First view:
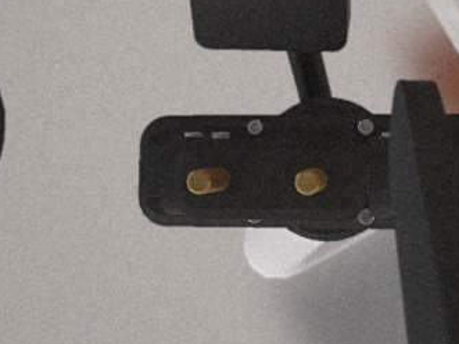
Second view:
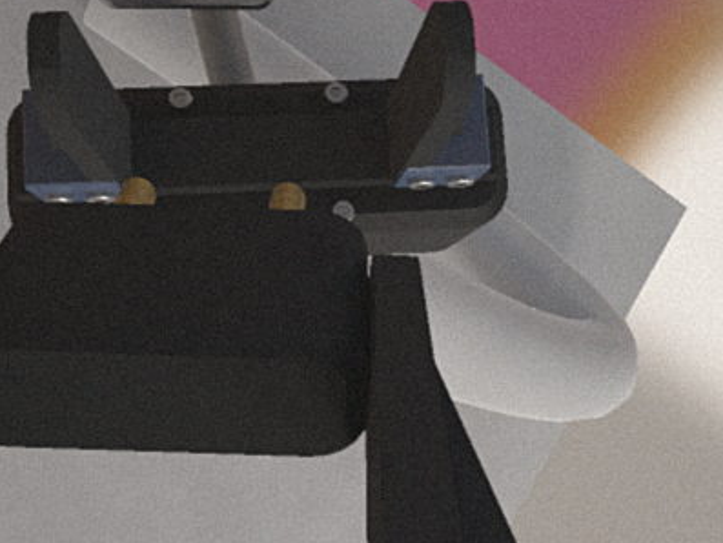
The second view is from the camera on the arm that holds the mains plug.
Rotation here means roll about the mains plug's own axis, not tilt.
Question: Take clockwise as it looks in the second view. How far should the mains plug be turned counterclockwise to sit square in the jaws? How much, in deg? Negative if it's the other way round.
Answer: 0.0
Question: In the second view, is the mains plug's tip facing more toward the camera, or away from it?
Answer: away
